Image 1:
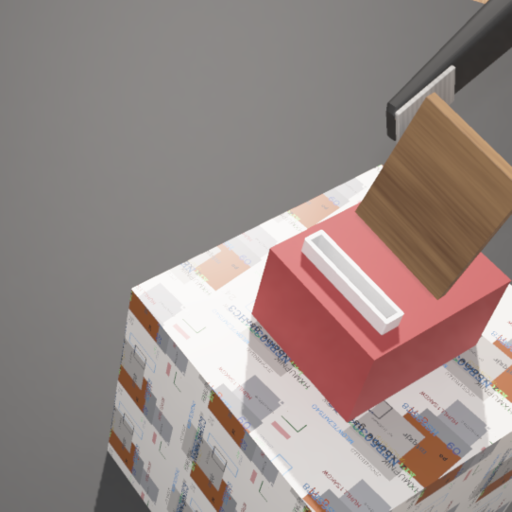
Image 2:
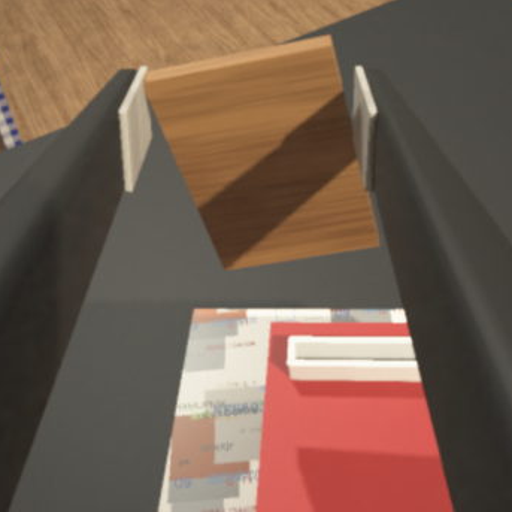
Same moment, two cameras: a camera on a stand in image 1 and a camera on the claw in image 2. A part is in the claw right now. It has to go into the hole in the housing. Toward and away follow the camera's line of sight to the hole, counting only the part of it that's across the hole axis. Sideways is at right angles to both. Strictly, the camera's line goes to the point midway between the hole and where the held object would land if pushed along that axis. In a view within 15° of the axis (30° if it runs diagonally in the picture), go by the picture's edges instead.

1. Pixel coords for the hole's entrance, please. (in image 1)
[353, 275]
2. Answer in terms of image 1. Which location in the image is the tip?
[398, 252]
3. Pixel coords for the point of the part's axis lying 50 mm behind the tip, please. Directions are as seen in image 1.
[463, 161]
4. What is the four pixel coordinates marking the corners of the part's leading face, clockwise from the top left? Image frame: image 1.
[354, 212], [362, 207], [445, 295], [437, 300]
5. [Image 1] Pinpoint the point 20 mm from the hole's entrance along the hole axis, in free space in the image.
[366, 239]
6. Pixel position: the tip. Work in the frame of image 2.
[300, 252]
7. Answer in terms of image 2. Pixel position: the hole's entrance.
[370, 351]
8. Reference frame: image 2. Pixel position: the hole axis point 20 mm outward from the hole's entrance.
[369, 304]
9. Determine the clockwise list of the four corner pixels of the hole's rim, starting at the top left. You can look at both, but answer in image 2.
[294, 341], [446, 343], [448, 361], [293, 360]
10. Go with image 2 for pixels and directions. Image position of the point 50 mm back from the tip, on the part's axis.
[248, 97]
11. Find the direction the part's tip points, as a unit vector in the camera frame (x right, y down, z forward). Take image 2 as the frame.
[0.24, 0.77, 0.59]
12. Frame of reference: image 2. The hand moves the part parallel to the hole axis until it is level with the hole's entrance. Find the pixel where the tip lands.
[309, 334]
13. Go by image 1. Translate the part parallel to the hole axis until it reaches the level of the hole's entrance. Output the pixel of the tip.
[373, 314]
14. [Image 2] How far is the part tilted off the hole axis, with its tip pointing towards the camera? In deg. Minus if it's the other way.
-1
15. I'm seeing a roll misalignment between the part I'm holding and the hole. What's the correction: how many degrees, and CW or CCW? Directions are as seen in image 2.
4° CW
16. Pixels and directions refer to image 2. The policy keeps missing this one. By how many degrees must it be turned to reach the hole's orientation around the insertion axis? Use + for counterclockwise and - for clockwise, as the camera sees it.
-4°
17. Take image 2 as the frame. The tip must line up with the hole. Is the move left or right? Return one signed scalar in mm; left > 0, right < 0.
-16
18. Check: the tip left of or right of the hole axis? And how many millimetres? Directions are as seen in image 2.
Left, 16 mm
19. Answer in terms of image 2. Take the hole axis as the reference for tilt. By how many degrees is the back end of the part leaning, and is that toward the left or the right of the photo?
9°, toward the left.
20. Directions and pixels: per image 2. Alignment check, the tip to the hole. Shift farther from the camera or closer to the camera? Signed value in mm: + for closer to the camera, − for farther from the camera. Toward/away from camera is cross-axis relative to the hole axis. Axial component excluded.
+6
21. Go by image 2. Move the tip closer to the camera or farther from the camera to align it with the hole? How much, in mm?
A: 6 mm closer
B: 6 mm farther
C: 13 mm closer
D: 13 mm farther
A
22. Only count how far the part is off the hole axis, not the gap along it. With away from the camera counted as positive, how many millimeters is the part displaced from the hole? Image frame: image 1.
-13 mm
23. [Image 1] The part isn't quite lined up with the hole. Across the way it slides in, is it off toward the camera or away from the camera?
toward
